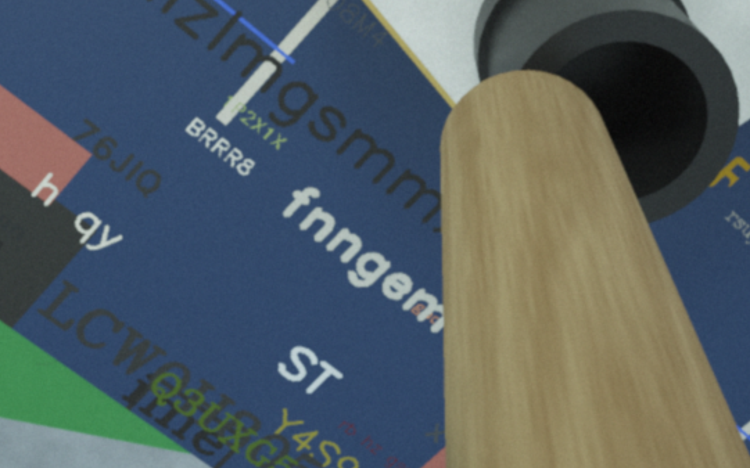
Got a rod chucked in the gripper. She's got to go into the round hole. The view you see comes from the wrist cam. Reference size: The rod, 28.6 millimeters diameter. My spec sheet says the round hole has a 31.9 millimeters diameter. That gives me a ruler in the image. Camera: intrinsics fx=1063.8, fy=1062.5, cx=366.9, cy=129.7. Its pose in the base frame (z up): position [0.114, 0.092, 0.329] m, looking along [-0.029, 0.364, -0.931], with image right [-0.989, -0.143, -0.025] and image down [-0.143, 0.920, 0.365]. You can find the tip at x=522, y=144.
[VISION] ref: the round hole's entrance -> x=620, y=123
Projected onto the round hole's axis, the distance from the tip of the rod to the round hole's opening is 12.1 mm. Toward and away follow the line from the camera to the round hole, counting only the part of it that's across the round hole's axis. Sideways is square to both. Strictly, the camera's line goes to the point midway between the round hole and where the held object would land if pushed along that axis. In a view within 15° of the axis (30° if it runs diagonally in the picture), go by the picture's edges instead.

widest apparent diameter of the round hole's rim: 175 px
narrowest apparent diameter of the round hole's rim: 156 px
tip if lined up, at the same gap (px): x=634, y=148
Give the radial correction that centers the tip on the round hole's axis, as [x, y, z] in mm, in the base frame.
[-19.5, -2.4, 0.0]
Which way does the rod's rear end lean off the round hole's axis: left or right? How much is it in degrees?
left, 1°
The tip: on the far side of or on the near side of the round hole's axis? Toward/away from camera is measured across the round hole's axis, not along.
near side
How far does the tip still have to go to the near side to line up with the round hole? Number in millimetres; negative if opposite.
-9
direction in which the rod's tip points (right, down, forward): [0.06, -0.35, 0.94]
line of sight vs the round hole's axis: 24°
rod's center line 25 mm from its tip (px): x=534, y=203
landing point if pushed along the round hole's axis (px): x=514, y=120
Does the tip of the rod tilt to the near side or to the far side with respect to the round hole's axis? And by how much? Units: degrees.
far side, 2°
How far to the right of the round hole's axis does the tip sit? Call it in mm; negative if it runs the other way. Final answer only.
-18
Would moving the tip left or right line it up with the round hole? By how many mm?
right, 18 mm
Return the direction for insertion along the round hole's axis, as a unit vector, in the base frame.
[0.00, 0.00, -1.00]
